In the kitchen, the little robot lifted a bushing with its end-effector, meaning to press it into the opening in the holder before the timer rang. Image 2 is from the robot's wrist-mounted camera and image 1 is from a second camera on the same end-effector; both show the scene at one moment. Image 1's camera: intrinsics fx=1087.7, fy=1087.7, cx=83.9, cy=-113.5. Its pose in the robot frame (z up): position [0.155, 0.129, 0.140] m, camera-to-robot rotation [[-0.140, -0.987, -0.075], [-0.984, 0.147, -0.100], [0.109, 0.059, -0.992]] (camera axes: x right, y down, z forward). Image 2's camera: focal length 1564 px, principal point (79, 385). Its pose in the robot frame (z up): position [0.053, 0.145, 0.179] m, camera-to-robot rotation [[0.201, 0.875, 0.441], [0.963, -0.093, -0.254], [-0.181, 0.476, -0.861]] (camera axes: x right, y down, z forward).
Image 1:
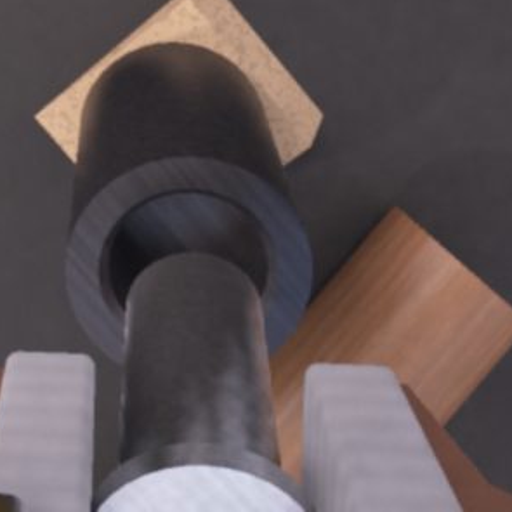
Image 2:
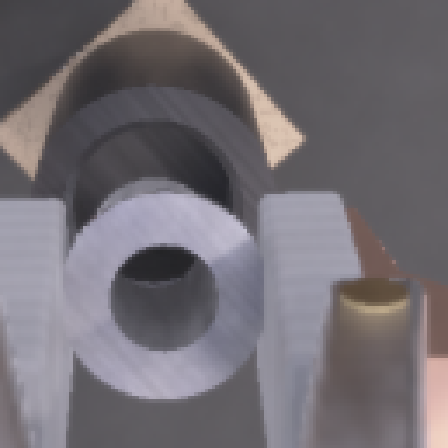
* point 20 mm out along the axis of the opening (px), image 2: (152, 268)
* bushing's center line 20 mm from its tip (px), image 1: (200, 490)
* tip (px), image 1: (193, 310)
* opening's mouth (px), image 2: (153, 208)
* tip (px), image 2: (153, 242)

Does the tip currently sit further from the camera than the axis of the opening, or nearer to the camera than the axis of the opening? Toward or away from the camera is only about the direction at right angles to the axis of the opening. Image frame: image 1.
nearer

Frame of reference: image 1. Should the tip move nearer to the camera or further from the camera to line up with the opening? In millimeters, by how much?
further, 1.1 mm
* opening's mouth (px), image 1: (188, 272)
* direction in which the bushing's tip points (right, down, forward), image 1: [0.07, -0.29, 0.95]

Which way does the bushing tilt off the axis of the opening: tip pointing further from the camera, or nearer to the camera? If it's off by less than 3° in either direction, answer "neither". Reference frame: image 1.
nearer

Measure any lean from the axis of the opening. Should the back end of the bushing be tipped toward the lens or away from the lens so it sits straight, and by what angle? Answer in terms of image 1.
Toward the lens, 6°
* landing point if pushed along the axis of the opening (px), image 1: (188, 262)
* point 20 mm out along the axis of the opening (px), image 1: (203, 403)
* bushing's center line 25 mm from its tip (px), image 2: (163, 295)
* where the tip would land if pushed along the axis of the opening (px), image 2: (153, 219)
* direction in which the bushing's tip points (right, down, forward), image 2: [0.01, -0.25, 0.97]

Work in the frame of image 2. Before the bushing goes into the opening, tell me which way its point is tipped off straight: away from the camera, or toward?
Away

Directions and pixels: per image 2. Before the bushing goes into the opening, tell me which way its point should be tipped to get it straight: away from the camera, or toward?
Toward
